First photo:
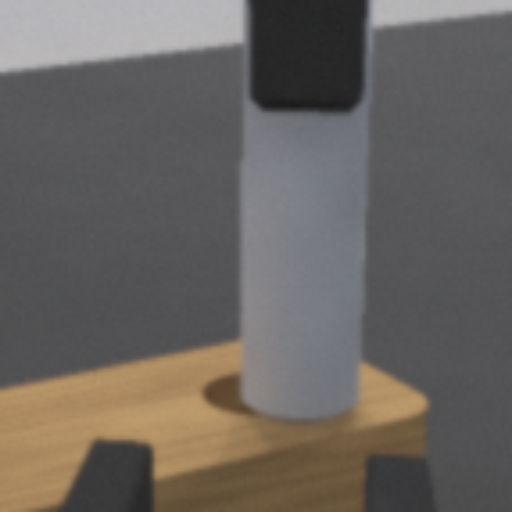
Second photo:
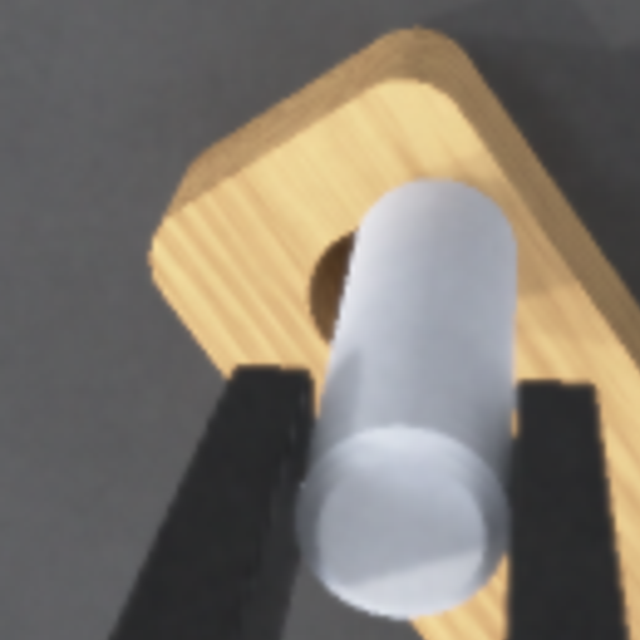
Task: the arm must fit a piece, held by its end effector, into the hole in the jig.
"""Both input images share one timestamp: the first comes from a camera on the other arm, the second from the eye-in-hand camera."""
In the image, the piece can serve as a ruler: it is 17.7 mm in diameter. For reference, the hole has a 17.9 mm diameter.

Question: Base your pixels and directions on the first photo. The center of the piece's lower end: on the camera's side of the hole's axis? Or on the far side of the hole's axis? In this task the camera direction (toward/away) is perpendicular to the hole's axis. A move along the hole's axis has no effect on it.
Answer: Camera's side
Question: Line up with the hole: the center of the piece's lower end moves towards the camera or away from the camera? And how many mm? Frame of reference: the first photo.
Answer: Away, 5.5 mm
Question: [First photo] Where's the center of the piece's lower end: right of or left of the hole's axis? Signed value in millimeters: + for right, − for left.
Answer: 6.1
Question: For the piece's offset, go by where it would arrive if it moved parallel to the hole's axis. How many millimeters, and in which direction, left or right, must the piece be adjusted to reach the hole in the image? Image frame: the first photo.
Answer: 6.1 mm, left
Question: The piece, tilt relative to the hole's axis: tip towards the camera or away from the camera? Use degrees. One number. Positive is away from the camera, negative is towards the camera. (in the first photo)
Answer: 0
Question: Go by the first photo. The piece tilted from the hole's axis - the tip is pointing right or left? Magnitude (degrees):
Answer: 0°
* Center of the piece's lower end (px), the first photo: (300, 406)
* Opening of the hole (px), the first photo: (259, 393)
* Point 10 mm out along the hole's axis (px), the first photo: (260, 331)
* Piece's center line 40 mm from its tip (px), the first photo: (305, 143)
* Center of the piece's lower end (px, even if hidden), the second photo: (436, 248)
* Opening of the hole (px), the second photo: (388, 298)
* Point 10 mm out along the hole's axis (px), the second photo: (381, 335)
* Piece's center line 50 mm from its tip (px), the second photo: (410, 459)
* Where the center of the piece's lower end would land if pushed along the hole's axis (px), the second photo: (436, 247)
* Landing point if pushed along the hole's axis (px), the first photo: (300, 407)
